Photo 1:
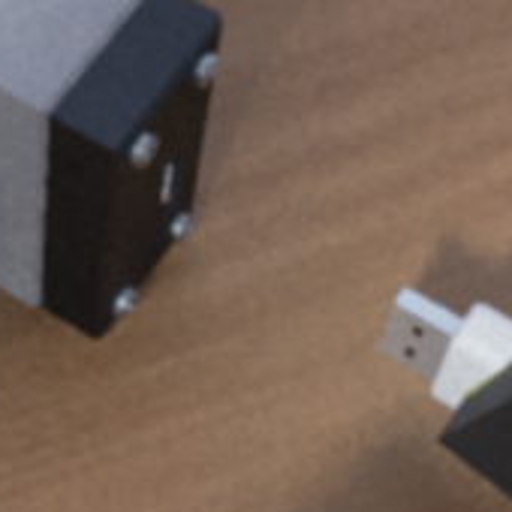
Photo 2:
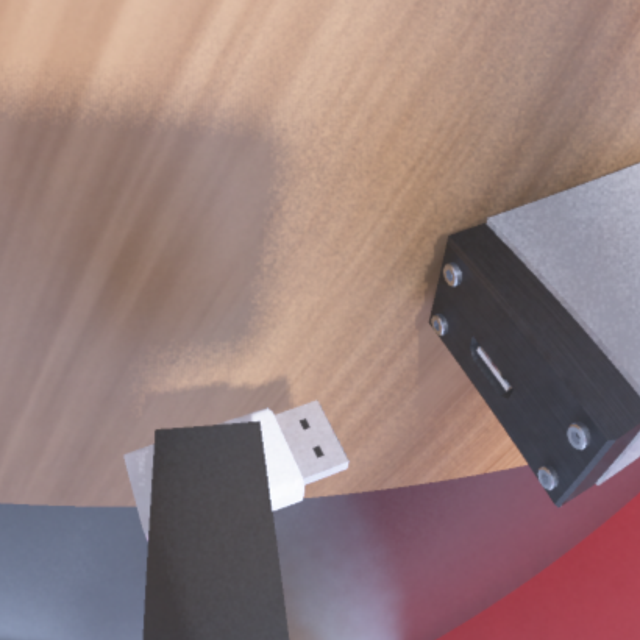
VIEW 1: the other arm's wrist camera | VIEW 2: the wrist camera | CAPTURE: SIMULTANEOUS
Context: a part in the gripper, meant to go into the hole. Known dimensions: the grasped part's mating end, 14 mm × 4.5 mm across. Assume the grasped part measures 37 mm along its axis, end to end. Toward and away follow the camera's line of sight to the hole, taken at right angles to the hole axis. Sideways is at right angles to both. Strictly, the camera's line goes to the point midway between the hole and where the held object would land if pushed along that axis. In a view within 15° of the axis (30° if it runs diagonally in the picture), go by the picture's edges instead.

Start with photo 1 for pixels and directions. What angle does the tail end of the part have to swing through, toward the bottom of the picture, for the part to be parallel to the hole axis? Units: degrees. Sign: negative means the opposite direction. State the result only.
0
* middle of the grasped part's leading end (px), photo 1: (393,313)
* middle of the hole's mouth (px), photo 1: (172,183)
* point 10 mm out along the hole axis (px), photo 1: (232,218)
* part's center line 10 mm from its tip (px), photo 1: (460,352)
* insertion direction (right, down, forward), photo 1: [-0.80, -0.46, 0.38]
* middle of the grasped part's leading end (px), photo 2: (332,435)
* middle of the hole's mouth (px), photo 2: (489,370)
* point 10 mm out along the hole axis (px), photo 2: (449,388)
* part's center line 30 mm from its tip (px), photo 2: (173,489)
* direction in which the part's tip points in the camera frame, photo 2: [0.95, -0.27, 0.14]
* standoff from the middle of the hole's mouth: 35.4 mm
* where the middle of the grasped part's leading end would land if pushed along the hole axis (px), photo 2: (490,369)
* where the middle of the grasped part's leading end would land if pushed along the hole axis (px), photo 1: (171,185)
